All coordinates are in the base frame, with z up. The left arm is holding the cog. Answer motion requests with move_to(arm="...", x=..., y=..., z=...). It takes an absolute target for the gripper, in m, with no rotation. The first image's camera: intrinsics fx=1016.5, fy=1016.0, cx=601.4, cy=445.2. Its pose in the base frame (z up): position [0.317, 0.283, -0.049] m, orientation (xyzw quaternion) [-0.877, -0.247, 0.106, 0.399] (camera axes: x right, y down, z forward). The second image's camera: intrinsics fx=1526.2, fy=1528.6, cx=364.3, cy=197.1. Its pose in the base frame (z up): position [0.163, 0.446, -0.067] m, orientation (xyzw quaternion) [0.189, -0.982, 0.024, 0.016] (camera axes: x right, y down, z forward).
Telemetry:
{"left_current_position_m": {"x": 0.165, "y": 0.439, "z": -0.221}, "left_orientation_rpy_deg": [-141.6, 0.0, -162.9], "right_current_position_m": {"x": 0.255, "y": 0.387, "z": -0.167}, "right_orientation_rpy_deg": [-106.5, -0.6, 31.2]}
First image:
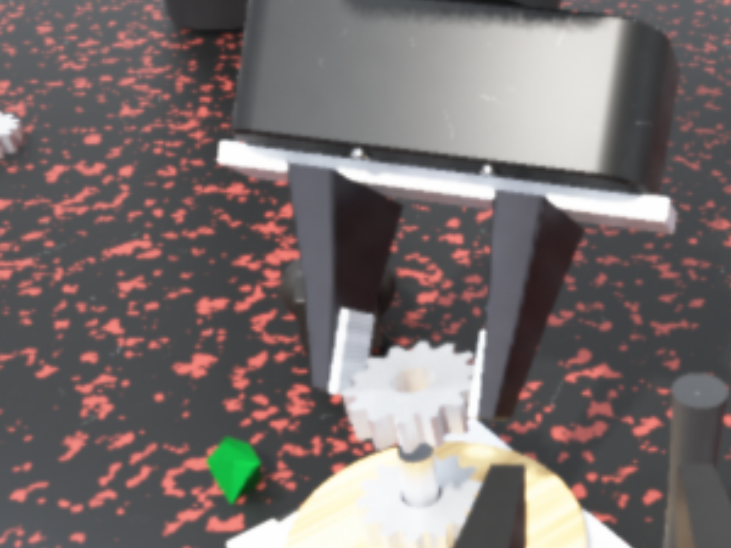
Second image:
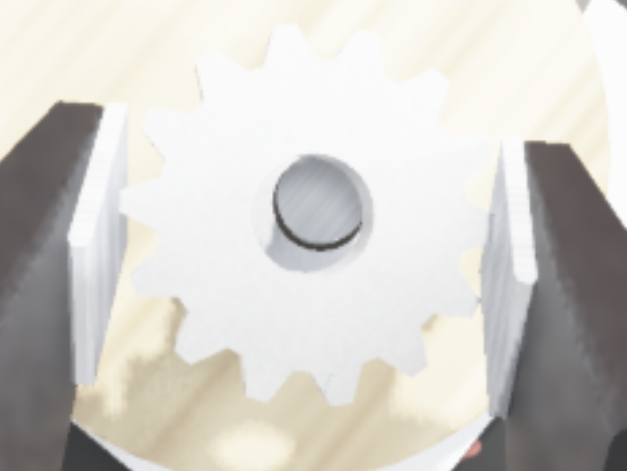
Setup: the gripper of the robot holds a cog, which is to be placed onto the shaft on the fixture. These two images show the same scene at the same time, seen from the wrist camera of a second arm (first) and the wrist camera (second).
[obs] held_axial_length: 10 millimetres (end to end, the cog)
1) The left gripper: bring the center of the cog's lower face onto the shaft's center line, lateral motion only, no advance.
move_to(arm="left", x=0.164, y=0.436, z=-0.221)
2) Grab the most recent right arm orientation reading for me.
[-106.5, -0.6, 31.2]
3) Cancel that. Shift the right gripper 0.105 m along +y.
move_to(arm="right", x=0.255, y=0.492, z=-0.167)
